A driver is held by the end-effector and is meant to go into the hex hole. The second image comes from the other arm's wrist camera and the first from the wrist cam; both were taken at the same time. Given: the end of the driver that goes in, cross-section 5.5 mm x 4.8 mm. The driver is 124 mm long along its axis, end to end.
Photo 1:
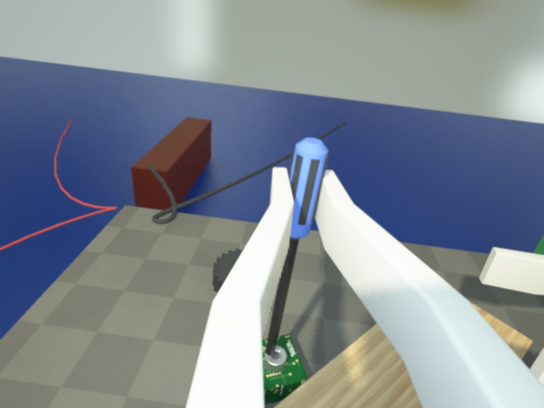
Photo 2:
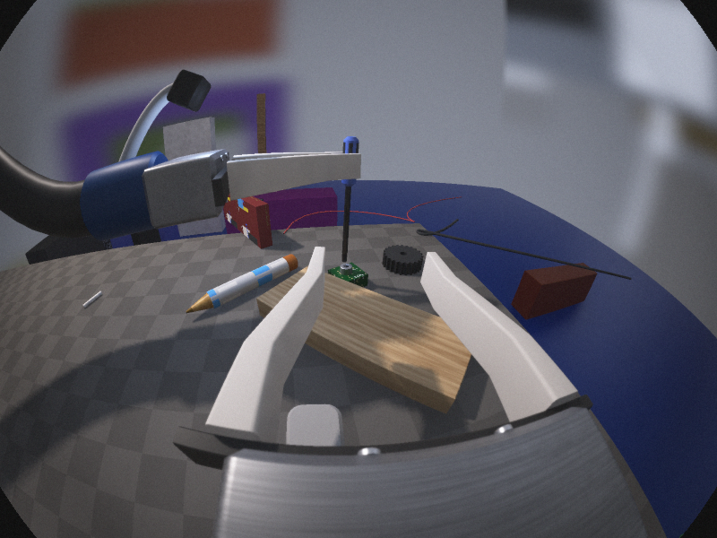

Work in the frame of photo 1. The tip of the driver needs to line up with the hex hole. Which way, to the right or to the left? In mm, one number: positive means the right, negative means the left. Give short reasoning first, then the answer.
Tip at (269, 352), hex hole at (275, 354)
Gap along the axis ≈ 3.5 mm
Pushed straight in, it lands at (269, 356)
Its miss has a component of 6.4 px to the left
Scale that way ≈ 1.78 px/mm
Offset = 6.4 / 1.78 = 3.6 mm
=> 3.6
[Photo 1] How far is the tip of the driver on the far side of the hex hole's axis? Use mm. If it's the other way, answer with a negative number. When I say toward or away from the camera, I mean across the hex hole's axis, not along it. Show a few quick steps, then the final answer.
Photo 1: tip at (269, 352), hex hole at (275, 354)
Photo 2: tip at (344, 261), hex hole at (346, 265)
Let g be the gap along the axis, d the offset away from photo 1's camera, and s the offset to the right in photo 1
s ≈ -3.6 mm
In photo 1 it looks 0.8 mm out along the axis: 0.59 g + 0.81 d + 0.01 s = 0.8
In photo 2 it looks 4.7 mm out along the axis: 0.86 g + 0.08 d - 0.5 s = 4.7
Solving: g = 3.5 mm, d = -1.5 mm
=> -1.5
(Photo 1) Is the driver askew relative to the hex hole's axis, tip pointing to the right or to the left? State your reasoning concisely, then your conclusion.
Tip at (269, 352)
50 mm back along its center line: (283, 284)
If it were straight, that would be at (279, 285)
The difference has a component of 4.4 px to the right
At about 2.06 px/mm, that's 4.4 / 2.06 = 2.1 mm
Its tail end leans asin(2.1 / 50) = 2° that way, so its tip points to the left
=> Left
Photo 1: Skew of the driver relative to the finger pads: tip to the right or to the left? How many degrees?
Left, 4°
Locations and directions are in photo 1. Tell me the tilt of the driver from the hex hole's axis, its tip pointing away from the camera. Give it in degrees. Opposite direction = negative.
-1
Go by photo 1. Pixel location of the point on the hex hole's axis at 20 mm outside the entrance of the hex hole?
(279, 330)
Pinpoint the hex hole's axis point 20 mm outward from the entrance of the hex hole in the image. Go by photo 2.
(346, 248)
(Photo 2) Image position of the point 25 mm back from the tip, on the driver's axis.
(345, 239)
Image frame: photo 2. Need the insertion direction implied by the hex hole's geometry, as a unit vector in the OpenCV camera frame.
[-0.04, 0.86, 0.51]
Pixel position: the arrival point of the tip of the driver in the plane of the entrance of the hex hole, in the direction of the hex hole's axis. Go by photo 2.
(344, 264)
